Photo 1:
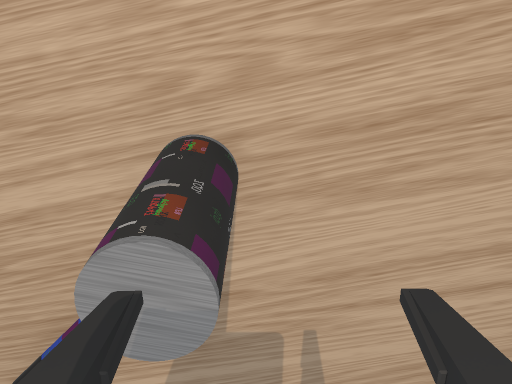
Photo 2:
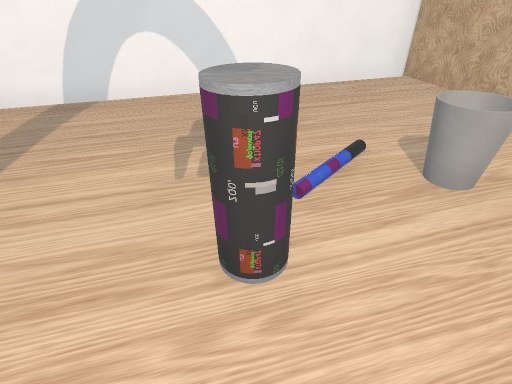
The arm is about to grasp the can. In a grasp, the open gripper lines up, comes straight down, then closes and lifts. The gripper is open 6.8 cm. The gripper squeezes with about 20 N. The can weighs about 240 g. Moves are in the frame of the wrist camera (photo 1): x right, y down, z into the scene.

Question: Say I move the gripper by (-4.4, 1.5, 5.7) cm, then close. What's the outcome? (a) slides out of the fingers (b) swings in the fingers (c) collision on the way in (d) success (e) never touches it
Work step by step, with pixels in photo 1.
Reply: Open fingertips: (65, 301) and (239, 300)
Their height above the table: 12.6 cm
Way in: clear.
The fingers overlap it by 0.8 cm from their tips.
Width at the pads: 5.2 cm
Once gripped, the pads press on it about 5° from head-on.
Weight: about 240 g
Center of mass: (178, 222), 0.5 cm horizontally from the middle of where it's gripped
The pads can hold that.
Answer: d

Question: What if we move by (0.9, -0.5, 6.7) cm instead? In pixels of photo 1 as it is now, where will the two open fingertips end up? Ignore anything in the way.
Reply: (203, 246) and (370, 244)

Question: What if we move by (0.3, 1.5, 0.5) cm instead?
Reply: (159, 346) and (406, 345)

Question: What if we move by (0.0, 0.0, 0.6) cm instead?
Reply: (148, 291) and (393, 289)

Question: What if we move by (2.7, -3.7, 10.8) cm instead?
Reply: (248, 174) and (385, 172)

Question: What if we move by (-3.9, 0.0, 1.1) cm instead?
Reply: (17, 287) and (251, 285)

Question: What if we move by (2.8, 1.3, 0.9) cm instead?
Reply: (250, 334) and (490, 333)
